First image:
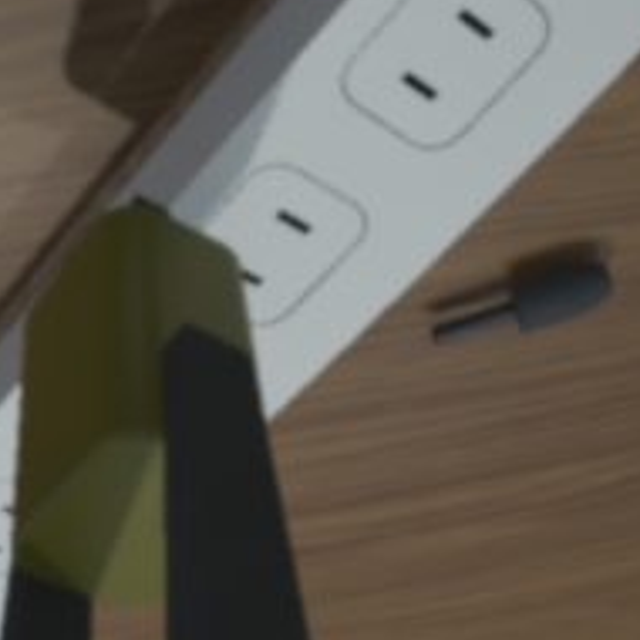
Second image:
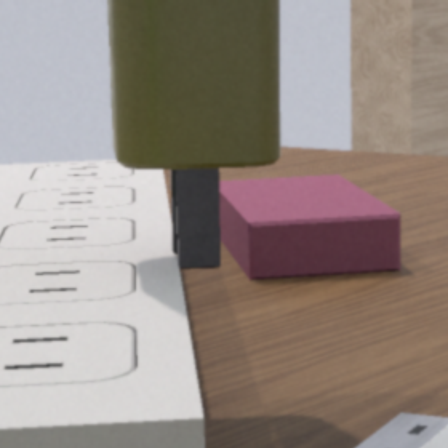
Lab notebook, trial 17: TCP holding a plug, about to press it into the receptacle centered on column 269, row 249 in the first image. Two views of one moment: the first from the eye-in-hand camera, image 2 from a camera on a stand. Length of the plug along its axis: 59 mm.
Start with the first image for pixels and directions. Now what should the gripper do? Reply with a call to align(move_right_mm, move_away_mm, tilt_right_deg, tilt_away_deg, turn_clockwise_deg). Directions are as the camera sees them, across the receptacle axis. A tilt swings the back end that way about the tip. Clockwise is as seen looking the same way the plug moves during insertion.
align(21.6, 7.9, 1, 1, 2)

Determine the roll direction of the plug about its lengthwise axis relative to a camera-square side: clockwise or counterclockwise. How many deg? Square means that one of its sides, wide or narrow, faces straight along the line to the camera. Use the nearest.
Clockwise, 34°
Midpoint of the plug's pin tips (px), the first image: x=128, y=232
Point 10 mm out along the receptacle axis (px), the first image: x=278, y=289
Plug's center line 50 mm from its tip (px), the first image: x=138, y=476
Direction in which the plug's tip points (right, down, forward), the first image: [-0.02, -0.63, 0.78]
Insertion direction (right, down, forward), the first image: [-0.04, -0.63, 0.77]
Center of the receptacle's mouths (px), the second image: x=55, y=281
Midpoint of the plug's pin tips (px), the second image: x=196, y=260
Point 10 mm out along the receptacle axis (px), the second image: x=50, y=212
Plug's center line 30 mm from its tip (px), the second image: x=191, y=56
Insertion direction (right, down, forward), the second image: [0.04, 0.94, 0.33]
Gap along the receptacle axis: 0.3 mm
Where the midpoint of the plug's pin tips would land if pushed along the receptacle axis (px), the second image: x=196, y=262
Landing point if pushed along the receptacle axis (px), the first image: x=128, y=231

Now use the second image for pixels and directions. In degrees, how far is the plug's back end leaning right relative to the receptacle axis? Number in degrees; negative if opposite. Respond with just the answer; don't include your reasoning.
1

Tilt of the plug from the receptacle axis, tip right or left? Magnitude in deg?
Left, 1°

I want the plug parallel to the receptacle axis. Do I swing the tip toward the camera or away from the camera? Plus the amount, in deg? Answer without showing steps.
0°
